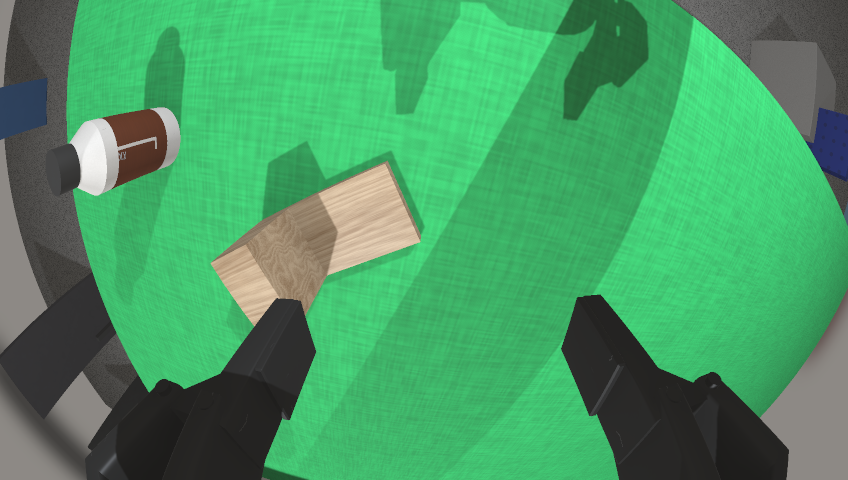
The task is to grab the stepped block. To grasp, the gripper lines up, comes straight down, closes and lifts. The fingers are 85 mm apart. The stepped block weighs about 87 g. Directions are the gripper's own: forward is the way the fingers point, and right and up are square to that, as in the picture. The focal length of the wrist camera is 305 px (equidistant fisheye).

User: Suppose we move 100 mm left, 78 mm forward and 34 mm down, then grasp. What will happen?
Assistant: It's held firmly, and lifts cleanly.
